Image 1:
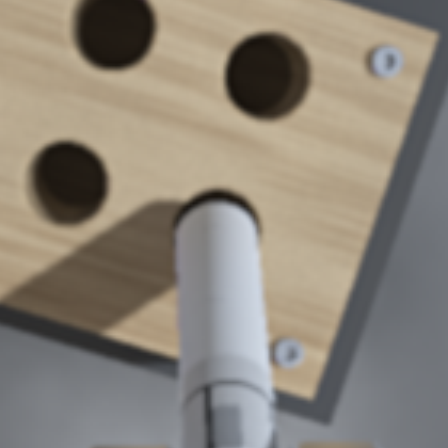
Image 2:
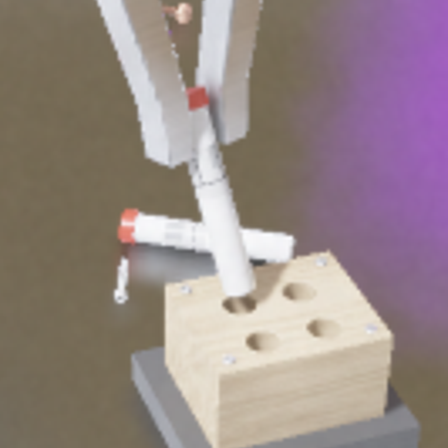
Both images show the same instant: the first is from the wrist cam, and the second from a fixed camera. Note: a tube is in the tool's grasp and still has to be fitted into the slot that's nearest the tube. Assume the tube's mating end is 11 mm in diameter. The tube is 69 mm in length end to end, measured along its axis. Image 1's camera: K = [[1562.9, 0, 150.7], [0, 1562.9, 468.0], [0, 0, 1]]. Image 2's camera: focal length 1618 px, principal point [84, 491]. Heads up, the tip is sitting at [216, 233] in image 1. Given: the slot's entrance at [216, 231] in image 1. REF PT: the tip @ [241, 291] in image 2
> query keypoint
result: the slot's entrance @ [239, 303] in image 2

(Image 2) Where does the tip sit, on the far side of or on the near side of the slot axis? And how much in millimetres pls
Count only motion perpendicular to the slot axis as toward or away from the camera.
0 mm
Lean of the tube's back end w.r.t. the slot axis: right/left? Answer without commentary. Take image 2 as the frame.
left
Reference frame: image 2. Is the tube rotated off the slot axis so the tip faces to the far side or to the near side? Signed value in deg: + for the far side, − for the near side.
-20.8
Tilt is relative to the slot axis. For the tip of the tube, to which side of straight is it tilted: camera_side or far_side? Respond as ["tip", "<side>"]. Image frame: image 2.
["tip", "camera_side"]
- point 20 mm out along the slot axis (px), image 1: [221, 248]
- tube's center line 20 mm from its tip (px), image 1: [221, 320]
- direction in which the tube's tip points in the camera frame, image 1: [0.00, -0.66, 0.75]
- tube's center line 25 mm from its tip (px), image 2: [221, 221]
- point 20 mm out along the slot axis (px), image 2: [241, 255]
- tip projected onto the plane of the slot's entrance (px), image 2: [240, 304]
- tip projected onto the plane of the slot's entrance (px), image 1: [214, 229]
